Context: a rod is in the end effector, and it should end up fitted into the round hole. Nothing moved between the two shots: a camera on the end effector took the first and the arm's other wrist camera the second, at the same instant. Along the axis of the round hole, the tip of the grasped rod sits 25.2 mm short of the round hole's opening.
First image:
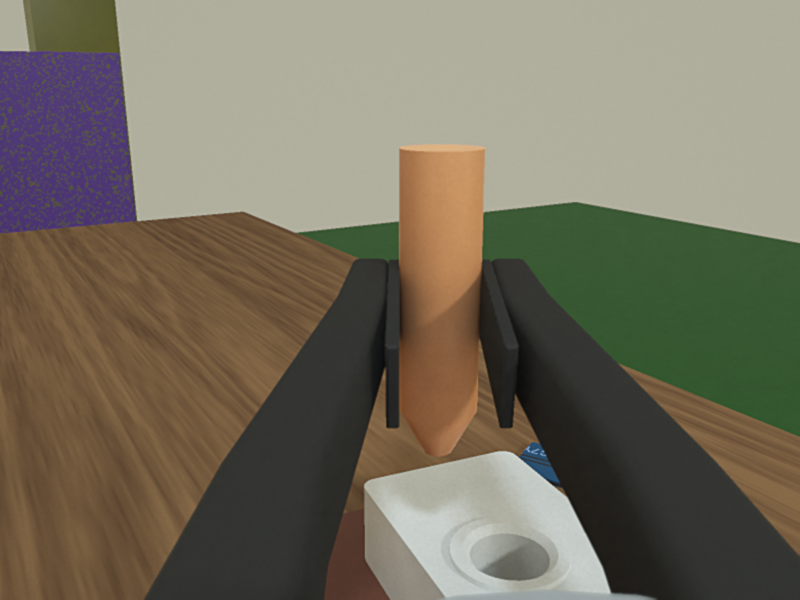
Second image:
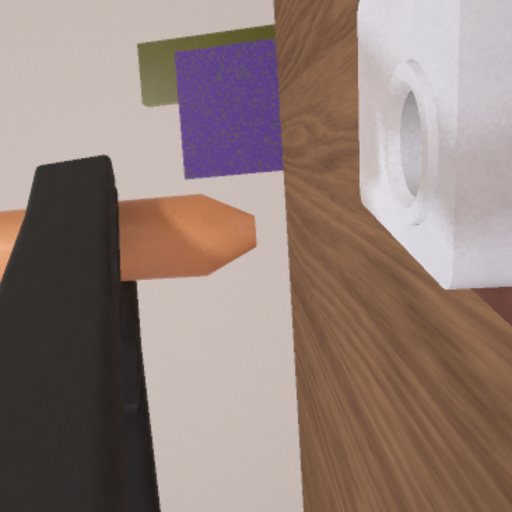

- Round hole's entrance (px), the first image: (509,550)
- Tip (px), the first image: (437,449)
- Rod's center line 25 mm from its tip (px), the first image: (439,341)
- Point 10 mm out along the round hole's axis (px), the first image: (511,511)
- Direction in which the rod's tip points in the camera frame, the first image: [0.00, 0.96, 0.28]
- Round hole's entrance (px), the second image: (403,145)
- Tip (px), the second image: (255,231)
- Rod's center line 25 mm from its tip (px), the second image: (131,240)
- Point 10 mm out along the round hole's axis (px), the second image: (341,151)
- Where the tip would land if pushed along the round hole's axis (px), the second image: (392,221)
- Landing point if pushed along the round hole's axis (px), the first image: (435,549)
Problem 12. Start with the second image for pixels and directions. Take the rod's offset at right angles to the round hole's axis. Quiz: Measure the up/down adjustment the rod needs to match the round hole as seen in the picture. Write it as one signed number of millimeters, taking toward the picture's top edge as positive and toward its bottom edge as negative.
+13.5 mm
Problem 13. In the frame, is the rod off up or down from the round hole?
down
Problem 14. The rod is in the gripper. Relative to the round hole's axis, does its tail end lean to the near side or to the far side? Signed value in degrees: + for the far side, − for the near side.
0
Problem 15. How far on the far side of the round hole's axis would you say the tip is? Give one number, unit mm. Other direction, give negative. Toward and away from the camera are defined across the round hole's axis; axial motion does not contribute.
10.2
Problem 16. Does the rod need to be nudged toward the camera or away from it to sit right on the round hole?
Toward it
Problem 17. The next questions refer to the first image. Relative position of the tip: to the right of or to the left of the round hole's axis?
Left
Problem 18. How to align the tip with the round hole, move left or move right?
Right
